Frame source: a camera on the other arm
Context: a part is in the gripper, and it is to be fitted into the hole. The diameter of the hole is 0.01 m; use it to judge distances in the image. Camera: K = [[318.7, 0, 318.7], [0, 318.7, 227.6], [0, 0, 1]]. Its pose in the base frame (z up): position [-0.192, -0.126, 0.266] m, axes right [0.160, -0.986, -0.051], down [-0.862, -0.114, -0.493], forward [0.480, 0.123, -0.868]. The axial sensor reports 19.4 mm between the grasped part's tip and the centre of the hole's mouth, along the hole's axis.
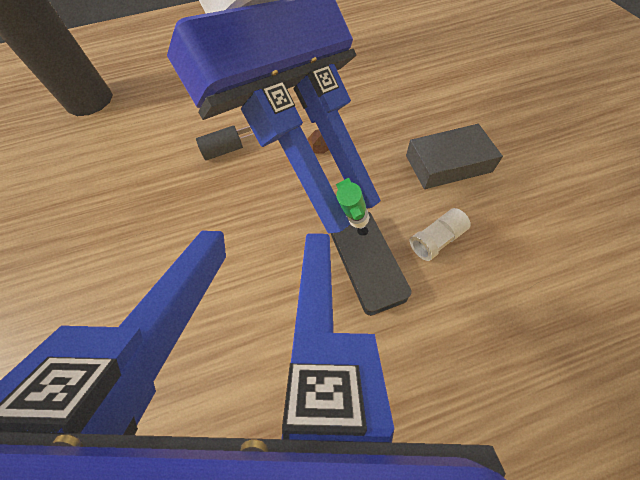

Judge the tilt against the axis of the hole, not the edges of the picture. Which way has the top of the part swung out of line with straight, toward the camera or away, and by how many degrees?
Toward the camera, 14°
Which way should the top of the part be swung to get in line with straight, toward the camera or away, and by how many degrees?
Away from the camera, 14°
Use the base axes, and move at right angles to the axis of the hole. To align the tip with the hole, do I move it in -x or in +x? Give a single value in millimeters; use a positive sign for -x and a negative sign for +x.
-3.8
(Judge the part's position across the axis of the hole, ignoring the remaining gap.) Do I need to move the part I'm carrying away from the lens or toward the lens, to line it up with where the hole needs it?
I need to move it away from the lens.
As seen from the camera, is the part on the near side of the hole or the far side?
near
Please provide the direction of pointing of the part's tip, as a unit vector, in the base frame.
[0.24, -0.16, -0.96]
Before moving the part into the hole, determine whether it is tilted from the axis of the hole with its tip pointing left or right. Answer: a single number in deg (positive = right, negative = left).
9
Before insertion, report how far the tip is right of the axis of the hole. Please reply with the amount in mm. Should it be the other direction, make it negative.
-2.3
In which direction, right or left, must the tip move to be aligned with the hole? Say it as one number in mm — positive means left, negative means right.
-2.3
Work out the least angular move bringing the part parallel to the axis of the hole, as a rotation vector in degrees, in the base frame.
[9, 14, 0]
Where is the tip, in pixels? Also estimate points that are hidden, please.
[361, 223]
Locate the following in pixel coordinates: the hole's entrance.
[362, 230]
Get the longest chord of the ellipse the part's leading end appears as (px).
11 px
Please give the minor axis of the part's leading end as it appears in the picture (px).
10 px
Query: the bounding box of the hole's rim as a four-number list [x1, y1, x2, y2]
[357, 225, 368, 235]
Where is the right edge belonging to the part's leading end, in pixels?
[366, 223]
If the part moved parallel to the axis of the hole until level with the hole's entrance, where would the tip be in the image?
[359, 234]
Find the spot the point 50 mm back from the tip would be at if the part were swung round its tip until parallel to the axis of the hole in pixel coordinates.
[365, 186]
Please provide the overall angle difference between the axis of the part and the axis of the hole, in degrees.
17°
